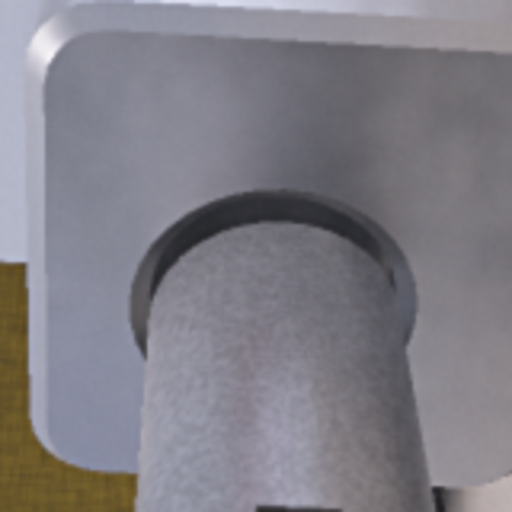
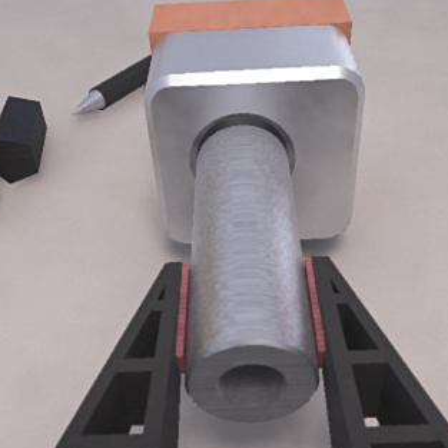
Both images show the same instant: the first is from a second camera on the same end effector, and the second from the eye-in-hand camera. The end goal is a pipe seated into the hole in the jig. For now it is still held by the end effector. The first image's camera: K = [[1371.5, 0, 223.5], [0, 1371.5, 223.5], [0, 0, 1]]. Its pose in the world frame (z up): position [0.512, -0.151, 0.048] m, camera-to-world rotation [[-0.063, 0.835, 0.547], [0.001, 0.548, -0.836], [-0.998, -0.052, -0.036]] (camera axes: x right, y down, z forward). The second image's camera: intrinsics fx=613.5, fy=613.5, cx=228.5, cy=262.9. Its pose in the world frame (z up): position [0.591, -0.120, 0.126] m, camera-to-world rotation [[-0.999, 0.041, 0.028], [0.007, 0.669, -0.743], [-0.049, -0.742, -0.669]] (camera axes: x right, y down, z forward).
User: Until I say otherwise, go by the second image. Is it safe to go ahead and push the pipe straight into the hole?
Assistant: Yes. It's lined up and straight, so slide it straight in.
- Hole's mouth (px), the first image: [273, 311]
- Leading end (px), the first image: [274, 326]
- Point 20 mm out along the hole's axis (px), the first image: [280, 455]
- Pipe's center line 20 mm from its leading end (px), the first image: [282, 474]
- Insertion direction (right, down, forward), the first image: [0.00, -0.55, 0.84]
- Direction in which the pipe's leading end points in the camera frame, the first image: [0.00, -0.55, 0.84]
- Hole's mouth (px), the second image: [242, 161]
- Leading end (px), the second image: [242, 166]
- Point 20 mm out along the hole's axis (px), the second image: [244, 207]
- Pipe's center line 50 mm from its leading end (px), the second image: [248, 305]
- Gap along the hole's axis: 2.3 mm
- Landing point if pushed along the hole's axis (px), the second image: [242, 161]
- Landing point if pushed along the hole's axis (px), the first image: [273, 312]
